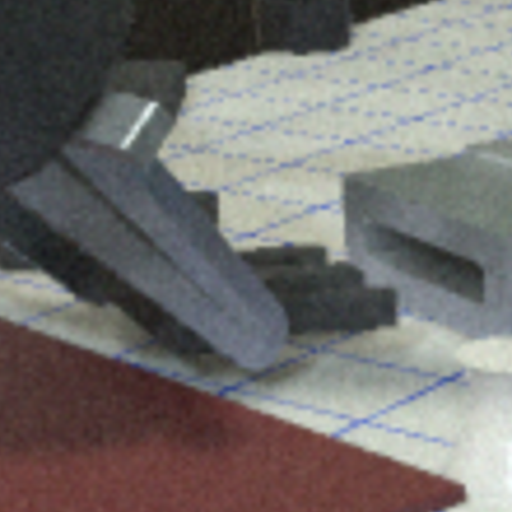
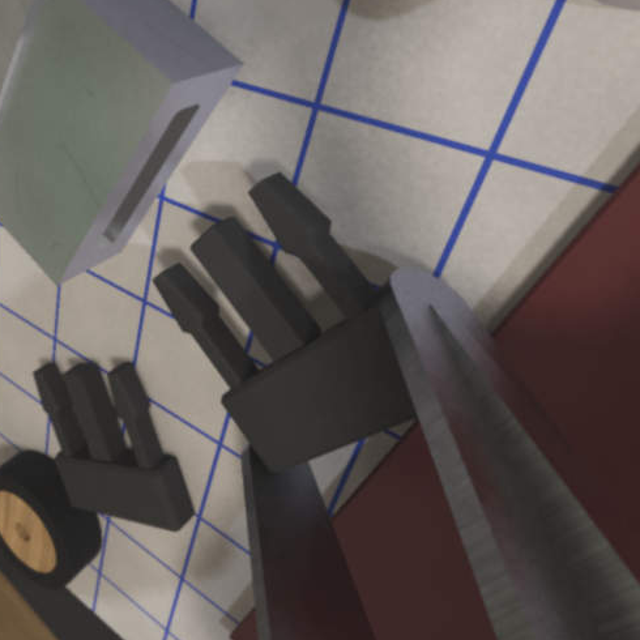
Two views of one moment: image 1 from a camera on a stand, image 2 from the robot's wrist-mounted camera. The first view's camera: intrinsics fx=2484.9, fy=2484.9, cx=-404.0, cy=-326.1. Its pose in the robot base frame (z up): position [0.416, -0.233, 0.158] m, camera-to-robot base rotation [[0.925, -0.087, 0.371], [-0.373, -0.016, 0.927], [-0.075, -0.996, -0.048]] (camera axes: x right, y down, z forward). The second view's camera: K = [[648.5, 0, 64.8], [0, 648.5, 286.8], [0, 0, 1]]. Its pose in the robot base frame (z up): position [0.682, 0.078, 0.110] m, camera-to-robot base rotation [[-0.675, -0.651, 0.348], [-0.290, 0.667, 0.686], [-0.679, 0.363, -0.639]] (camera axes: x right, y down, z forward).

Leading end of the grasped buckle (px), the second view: x=210, y=230
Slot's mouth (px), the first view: x=421, y=260
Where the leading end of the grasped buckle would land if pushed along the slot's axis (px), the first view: x=430, y=271
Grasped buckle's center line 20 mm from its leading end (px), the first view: x=256, y=291

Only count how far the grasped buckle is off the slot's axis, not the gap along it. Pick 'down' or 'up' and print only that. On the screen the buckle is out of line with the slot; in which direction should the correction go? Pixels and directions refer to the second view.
down

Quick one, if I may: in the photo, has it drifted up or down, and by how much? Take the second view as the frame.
Up, 3 mm
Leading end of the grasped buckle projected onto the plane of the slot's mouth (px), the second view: x=152, y=173
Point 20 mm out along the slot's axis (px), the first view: x=330, y=275
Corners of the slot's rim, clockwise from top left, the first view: x=363, y=216, x=482, y=264, x=485, y=307, x=365, y=255
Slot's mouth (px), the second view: x=141, y=185

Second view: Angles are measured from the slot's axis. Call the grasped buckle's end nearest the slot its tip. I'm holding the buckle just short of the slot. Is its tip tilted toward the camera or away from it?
Toward the camera.
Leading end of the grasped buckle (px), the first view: x=357, y=284

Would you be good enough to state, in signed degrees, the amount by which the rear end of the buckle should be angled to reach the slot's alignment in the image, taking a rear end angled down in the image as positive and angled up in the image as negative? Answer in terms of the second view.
-8°
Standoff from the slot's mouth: 16 mm
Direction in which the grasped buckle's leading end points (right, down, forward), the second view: [-0.55, -0.81, 0.20]
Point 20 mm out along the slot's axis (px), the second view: x=214, y=257
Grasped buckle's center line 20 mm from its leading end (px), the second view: x=277, y=318

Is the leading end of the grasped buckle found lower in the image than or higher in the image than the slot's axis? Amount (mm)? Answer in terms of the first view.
2 mm lower
